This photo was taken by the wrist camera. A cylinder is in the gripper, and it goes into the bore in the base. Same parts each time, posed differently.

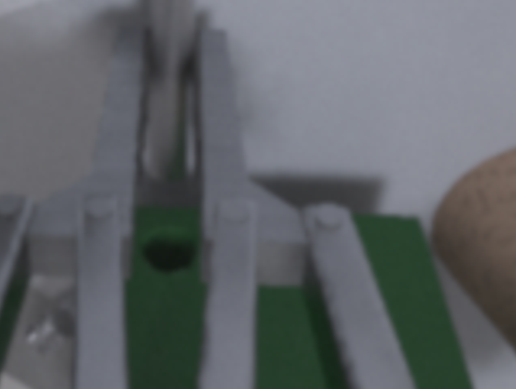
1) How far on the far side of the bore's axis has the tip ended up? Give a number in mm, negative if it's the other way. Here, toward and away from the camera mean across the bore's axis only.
9.8

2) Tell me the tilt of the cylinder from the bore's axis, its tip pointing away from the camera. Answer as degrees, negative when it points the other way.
-7

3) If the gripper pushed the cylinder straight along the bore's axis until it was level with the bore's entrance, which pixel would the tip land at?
(167, 217)

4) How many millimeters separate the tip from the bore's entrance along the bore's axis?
15.9 mm

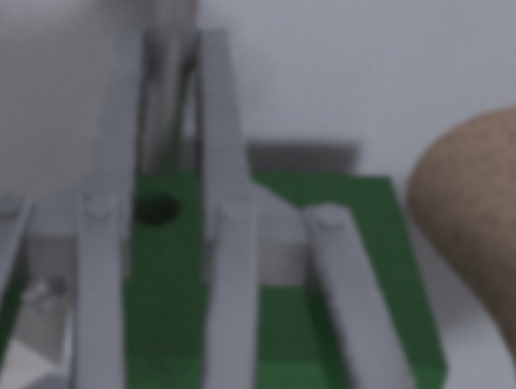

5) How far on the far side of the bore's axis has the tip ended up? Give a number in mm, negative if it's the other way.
-1.2

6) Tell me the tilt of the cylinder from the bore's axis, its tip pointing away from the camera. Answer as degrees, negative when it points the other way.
-2

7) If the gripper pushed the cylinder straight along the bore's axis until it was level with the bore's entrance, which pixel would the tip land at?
(158, 209)

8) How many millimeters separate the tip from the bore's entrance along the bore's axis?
15.1 mm

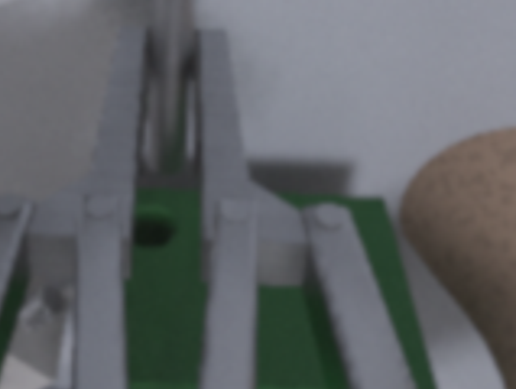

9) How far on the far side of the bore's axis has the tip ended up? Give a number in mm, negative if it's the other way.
1.5

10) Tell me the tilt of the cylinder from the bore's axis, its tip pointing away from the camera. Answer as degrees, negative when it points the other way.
0

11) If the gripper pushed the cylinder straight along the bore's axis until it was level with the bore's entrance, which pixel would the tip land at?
(165, 222)

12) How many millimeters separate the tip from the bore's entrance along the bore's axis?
20.9 mm

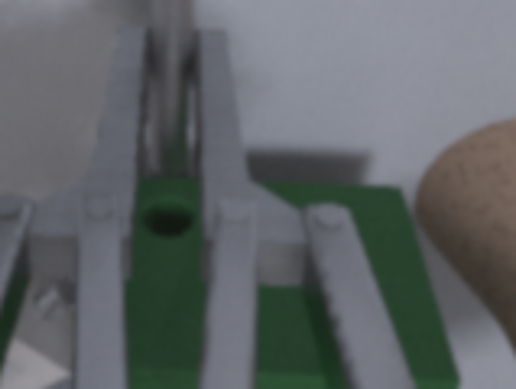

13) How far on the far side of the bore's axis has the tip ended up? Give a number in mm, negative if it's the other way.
0.0

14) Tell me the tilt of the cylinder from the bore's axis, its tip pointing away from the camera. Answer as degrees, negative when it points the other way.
0

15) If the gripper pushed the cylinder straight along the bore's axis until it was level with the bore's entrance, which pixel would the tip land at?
(167, 216)

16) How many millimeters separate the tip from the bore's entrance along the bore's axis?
18.6 mm

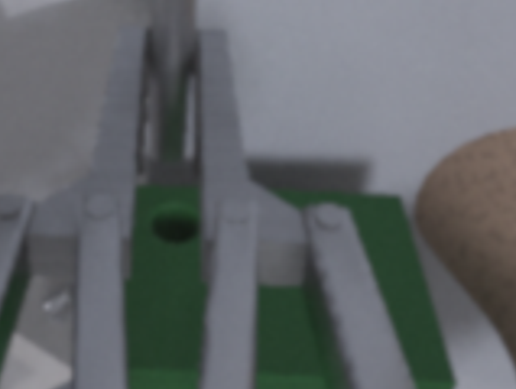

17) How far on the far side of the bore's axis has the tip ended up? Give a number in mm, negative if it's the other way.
0.0

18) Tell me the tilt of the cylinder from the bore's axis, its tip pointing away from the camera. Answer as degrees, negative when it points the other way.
9

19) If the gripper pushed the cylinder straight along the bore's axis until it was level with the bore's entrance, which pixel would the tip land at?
(164, 222)

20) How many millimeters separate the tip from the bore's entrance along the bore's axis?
25.8 mm

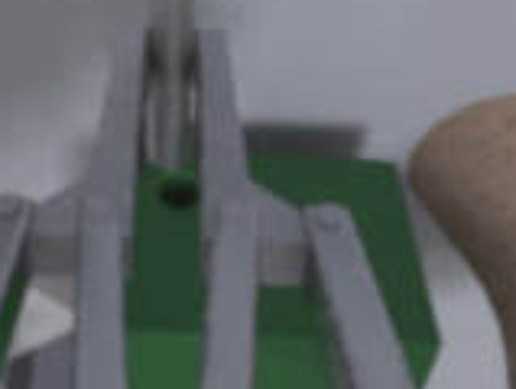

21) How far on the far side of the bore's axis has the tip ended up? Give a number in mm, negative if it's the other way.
-11.7

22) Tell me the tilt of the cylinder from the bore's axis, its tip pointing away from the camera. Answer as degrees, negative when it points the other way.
-1

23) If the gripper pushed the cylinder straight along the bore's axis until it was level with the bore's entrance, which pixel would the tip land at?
(166, 224)

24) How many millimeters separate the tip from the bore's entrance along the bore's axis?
27.0 mm

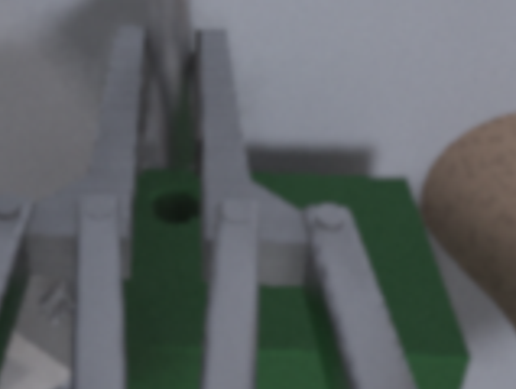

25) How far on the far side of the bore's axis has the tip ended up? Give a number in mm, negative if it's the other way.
-1.6

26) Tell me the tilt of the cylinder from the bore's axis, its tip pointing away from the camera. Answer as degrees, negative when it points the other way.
8

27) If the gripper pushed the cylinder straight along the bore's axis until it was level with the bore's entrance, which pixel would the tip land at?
(175, 208)

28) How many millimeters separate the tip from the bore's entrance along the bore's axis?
17.0 mm

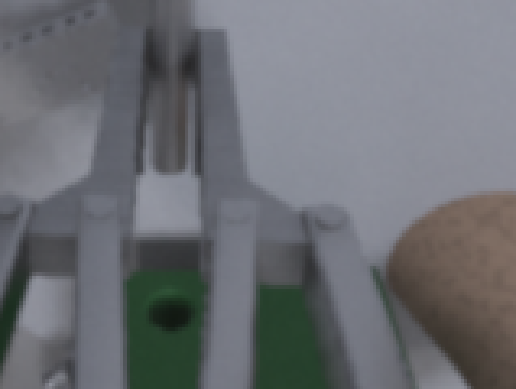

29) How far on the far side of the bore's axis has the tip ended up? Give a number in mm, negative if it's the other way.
-1.4

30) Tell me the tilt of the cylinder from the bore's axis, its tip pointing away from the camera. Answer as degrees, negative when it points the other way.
0

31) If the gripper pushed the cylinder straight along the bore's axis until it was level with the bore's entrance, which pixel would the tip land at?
(164, 313)

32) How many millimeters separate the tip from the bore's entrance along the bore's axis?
56.7 mm
